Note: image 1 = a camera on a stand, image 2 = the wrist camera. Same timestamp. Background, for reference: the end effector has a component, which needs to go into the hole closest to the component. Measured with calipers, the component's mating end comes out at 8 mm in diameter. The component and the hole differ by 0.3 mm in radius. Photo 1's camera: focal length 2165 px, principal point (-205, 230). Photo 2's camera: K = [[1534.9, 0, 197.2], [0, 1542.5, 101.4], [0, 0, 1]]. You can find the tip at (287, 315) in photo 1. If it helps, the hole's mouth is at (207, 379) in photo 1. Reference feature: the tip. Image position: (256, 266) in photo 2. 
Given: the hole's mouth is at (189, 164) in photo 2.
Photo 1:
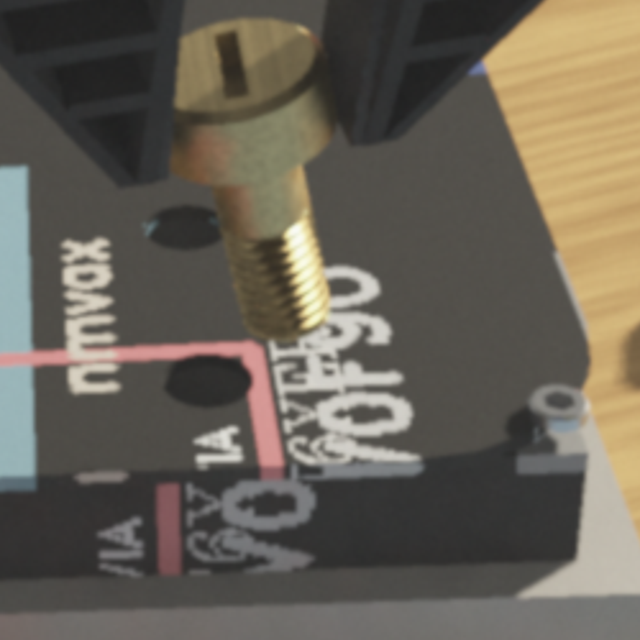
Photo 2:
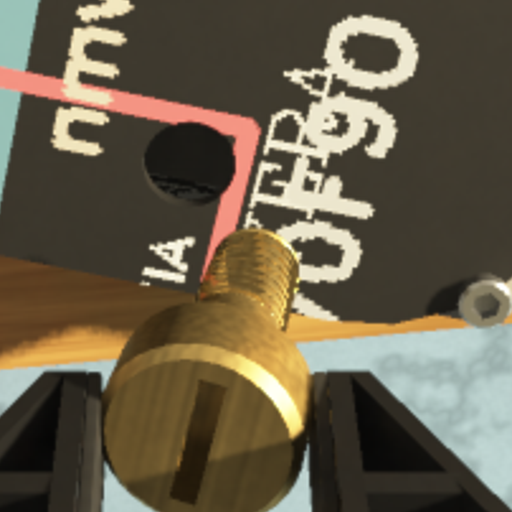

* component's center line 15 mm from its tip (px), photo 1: (257, 182)
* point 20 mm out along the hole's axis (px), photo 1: (204, 200)
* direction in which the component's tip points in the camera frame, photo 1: [0.30, 0.78, 0.54]
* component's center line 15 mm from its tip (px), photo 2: (226, 354)
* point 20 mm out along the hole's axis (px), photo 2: (188, 266)
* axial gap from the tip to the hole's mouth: 9.8 mm
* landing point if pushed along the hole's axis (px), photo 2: (252, 217)
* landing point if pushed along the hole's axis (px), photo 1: (286, 402)

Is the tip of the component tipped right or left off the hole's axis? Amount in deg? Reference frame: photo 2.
11 degrees right

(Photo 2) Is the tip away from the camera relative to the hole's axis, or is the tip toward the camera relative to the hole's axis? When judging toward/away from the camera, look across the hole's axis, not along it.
away
